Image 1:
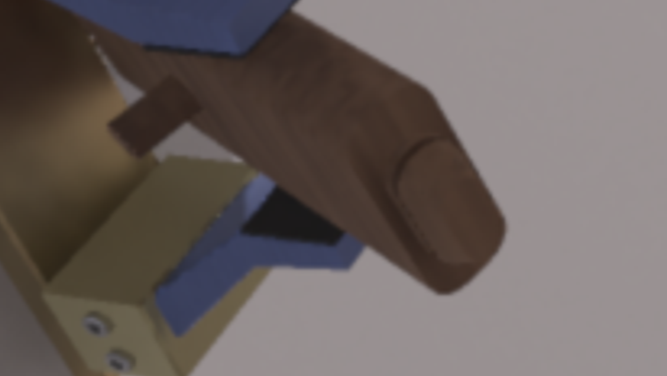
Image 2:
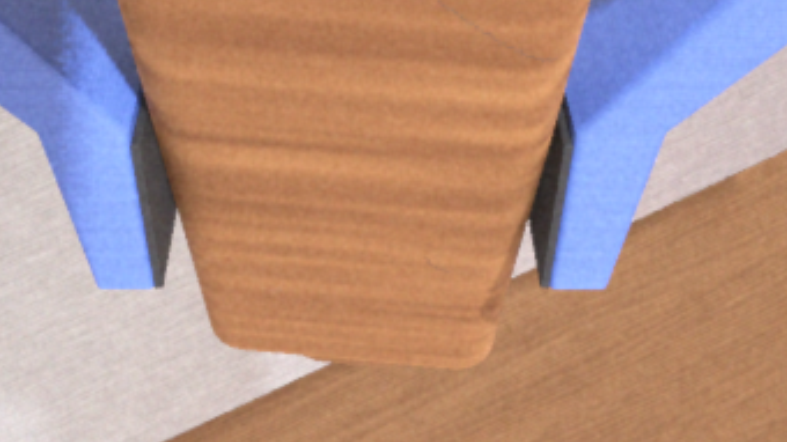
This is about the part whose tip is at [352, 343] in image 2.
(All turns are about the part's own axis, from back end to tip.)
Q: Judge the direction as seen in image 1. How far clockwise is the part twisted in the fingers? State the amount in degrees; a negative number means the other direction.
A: -6
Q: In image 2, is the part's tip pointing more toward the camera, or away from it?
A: away
